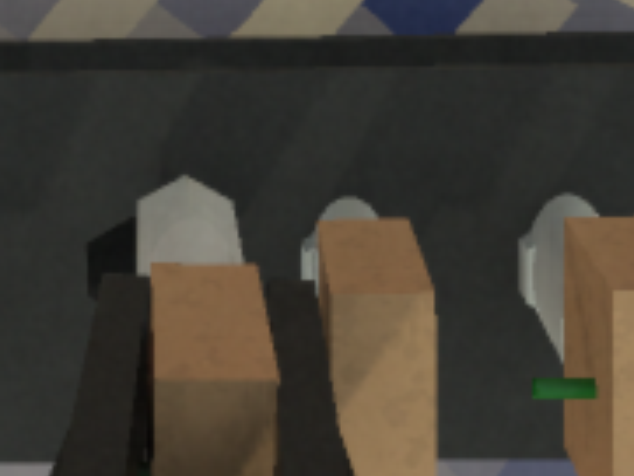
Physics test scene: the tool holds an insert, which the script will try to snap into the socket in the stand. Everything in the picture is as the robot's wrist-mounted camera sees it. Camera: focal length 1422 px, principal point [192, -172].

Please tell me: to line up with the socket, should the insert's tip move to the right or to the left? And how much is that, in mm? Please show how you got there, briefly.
Leading end at [184, 224], socket at [134, 269]
Gap along the axis ≈ 3.0 mm
Pushed straight in, it lands at [185, 214]
Its miss has a component of 42.9 px to the right
Scale that way ≈ 10.16 px/mm
Offset = 42.9 / 10.16 = 4.2 mm
So: 4.2 mm left
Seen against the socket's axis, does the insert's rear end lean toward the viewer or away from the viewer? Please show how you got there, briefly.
If it were straight, the insert would be seen about 20° from end-on
It's seen about 24° from end-on
Its rear end leans 24 - 20 = 4° away from the viewer, so its leading end points toward the viewer
So: Away
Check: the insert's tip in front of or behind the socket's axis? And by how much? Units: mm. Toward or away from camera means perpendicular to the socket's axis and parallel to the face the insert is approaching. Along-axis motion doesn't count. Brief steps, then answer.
Leading end at [184, 224], socket at [134, 269]
Gap along the axis ≈ 3.0 mm
Pushed straight in, it lands at [185, 214]
Its miss has a component of 61.9 px toward the viewer
Scale that way ≈ 9.9 px/mm
Offset = 61.9 / 9.9 = 6.3 mm
So: 6.3 mm in front
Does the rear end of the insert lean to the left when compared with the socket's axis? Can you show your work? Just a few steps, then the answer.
Leading end at [184, 224]
30 mm back along its center line: [200, 393]
If it were straight, that would be at [170, 364]
The difference has a component of 33.4 px to the right
At about 13.3 px/mm, that's 33.4 / 13.3 = 2.5 mm
Its rear end leans asin(2.5 / 30) = 5° that way, so its leading end points to the left
So: No
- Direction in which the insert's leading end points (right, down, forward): [-0.05, -0.15, 0.99]
